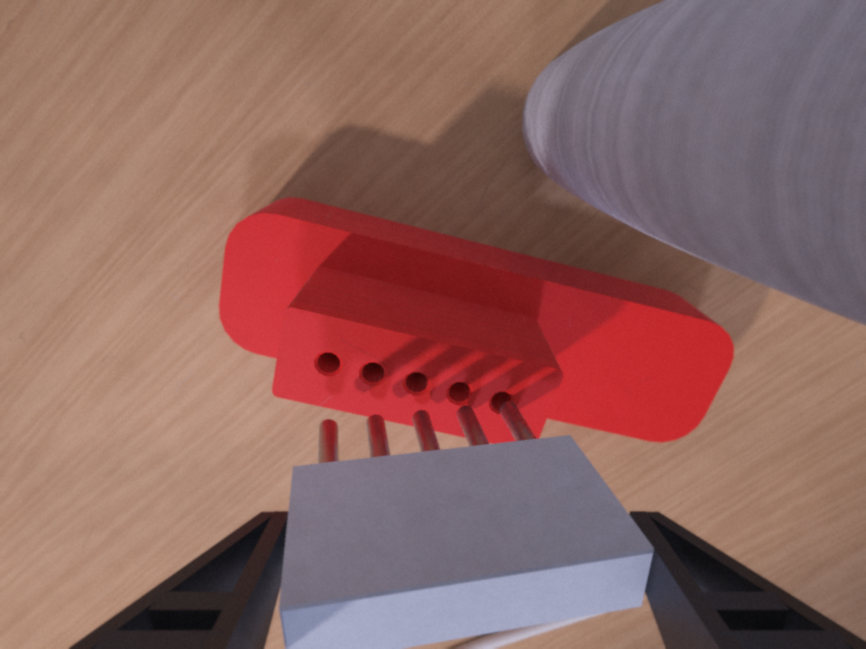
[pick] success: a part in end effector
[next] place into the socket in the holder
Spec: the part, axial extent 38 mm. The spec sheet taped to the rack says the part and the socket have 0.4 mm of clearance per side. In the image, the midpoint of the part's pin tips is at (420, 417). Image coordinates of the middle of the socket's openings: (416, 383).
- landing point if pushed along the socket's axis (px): (421, 407)
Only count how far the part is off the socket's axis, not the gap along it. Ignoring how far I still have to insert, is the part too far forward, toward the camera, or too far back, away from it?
It's too far back.
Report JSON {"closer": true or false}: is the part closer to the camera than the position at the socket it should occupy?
{"closer": false}
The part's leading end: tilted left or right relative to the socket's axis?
left
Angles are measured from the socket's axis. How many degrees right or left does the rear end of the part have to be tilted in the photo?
11° left.
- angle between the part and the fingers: 11 deg
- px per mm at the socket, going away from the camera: 4.9
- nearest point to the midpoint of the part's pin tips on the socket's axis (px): (416, 393)
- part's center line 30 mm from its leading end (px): (460, 549)
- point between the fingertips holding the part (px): (459, 524)
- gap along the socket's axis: 3.4 mm
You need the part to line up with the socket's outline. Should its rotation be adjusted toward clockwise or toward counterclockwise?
It should be adjusted toward clockwise.
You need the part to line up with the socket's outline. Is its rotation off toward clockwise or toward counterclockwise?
It's off toward counterclockwise.
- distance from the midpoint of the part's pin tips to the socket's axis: 5.0 mm
